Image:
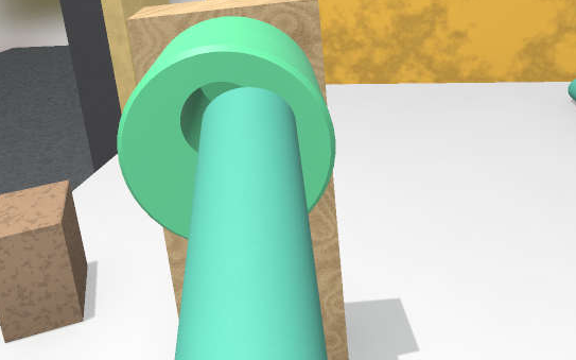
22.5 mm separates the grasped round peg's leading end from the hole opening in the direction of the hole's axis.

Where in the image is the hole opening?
(222, 121)
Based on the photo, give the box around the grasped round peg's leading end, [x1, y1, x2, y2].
[202, 87, 295, 160]
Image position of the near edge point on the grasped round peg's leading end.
(255, 87)
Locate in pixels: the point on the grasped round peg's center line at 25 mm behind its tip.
(249, 210)
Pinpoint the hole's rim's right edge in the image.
(264, 127)
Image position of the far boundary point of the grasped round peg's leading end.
(242, 159)
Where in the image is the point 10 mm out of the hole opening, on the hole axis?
(219, 136)
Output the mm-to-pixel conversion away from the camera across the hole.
3.3
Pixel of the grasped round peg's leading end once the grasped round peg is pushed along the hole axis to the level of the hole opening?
(250, 94)
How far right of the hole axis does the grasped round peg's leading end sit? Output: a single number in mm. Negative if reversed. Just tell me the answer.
6.9
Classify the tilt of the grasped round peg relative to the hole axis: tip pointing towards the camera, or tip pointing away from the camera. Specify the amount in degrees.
17° towards
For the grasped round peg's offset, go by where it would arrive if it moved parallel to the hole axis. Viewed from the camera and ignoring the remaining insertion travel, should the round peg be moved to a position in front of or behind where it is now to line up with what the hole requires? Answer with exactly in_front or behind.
behind
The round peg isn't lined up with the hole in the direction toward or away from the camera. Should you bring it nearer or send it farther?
Farther
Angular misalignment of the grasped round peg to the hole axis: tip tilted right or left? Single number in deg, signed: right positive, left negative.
-4
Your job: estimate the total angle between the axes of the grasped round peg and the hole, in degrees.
18
